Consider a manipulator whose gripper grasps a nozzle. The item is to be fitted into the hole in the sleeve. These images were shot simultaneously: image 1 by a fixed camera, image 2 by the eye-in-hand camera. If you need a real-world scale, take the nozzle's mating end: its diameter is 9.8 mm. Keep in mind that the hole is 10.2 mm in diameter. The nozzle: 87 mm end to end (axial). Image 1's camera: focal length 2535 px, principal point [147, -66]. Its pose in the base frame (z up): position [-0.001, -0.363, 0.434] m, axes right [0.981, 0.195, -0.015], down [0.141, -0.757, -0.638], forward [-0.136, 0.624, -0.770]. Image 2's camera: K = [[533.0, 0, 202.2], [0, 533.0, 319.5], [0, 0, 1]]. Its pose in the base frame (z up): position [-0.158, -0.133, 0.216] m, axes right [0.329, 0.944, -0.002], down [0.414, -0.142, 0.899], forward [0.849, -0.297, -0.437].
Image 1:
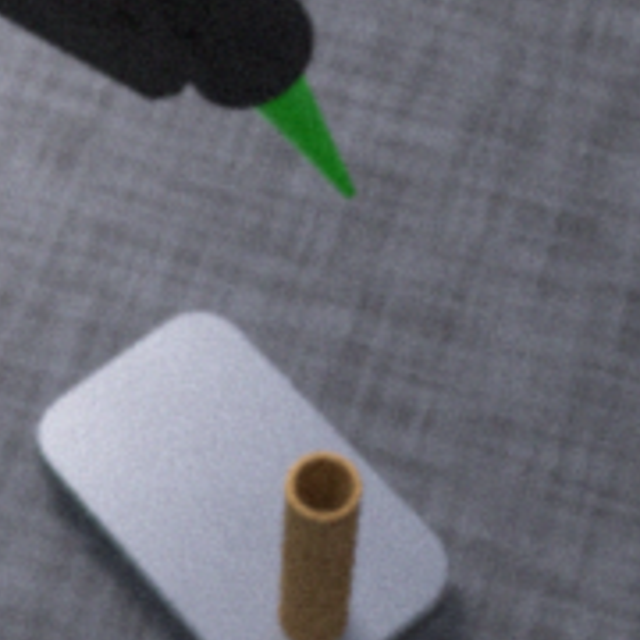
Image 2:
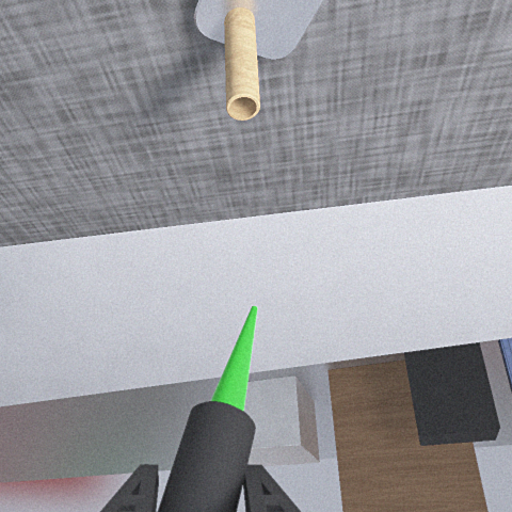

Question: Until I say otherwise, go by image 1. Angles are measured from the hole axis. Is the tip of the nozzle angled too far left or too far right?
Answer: Too far right
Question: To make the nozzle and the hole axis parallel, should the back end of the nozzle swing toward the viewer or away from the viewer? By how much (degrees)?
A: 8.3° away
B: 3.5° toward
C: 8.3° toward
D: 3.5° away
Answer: A
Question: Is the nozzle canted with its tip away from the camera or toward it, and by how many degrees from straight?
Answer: Tip away from the camera, 8.3°
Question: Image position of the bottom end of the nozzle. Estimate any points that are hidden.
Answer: [349, 192]
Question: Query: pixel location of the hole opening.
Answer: [323, 485]
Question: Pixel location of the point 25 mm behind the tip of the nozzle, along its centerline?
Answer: [290, 108]
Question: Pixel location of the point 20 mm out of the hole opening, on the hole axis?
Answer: [328, 425]
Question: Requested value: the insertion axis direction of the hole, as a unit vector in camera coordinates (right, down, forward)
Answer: [0.01, 0.64, 0.77]
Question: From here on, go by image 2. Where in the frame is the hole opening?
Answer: [243, 108]
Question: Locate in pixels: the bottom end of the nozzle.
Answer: [254, 308]
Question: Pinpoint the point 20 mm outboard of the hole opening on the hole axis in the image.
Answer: [244, 148]
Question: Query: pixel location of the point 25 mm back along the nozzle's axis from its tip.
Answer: [236, 372]
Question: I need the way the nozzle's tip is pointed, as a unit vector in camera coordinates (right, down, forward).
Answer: [0.26, -0.73, 0.64]
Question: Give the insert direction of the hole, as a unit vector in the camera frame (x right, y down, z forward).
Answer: [0.00, -0.90, 0.44]
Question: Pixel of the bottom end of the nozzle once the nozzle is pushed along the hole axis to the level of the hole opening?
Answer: [245, 107]
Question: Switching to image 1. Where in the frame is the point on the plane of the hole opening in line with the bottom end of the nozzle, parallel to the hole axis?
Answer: [325, 480]
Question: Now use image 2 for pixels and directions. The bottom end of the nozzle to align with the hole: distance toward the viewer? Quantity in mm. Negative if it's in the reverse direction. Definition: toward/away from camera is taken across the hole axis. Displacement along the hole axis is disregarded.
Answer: -0.1
